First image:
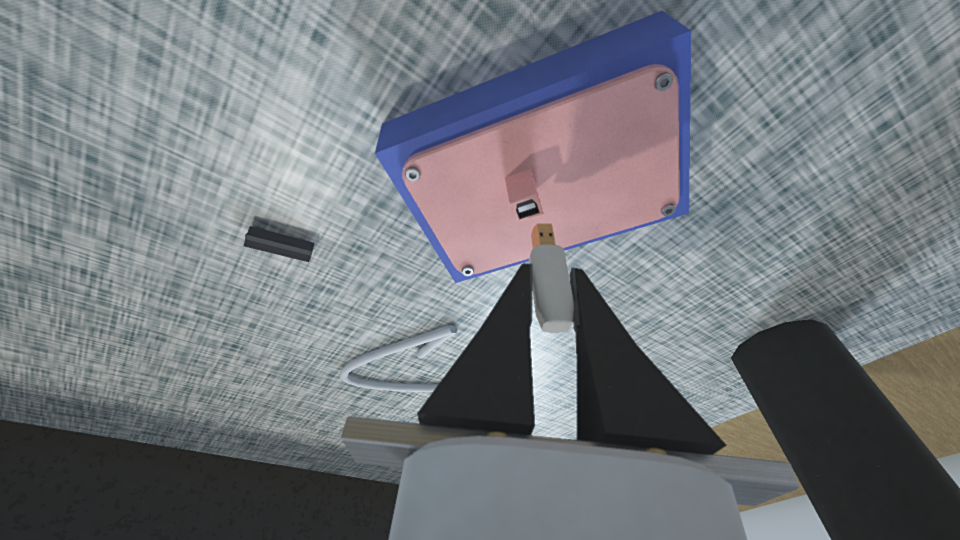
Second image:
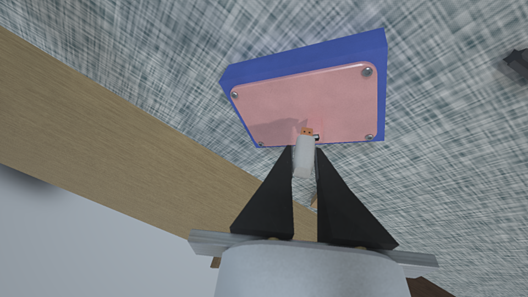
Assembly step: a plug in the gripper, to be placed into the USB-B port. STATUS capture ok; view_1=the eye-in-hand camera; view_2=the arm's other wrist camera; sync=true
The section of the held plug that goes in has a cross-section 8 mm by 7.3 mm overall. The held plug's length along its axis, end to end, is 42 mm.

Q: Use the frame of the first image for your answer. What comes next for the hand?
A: Swing the plug's back end 5 deg right and 10 deg towards the camera, pivoting on its tip. Roll it 23 deg counterclockwise, as seen from its back end. Shift the plug 4 mm left and 10 mm towards the camera. Then push it straight in.
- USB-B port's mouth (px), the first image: (527, 208)
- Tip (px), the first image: (542, 229)
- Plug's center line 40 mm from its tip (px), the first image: (556, 321)
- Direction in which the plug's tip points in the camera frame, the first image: [-0.03, -0.83, 0.56]
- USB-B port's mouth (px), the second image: (313, 137)
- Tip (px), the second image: (306, 131)
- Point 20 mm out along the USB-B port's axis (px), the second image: (311, 158)
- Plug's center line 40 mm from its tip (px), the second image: (302, 171)
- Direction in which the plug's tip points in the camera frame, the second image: [0.20, -0.64, 0.74]
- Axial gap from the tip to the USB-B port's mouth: 3 mm
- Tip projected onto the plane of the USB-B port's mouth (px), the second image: (306, 129)
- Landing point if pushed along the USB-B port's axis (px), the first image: (541, 225)
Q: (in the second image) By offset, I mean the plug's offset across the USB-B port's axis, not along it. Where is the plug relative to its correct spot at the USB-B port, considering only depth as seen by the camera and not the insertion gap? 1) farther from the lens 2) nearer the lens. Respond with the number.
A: 2
